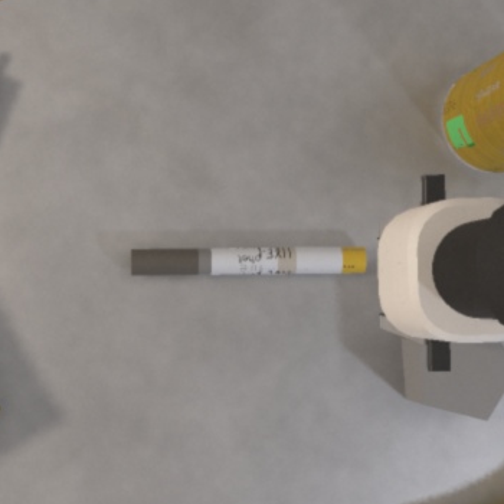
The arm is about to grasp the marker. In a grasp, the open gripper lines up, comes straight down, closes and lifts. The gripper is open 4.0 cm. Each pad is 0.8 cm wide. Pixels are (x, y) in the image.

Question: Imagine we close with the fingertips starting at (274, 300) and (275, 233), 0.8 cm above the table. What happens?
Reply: It's held firmly, and lifts cleanly.
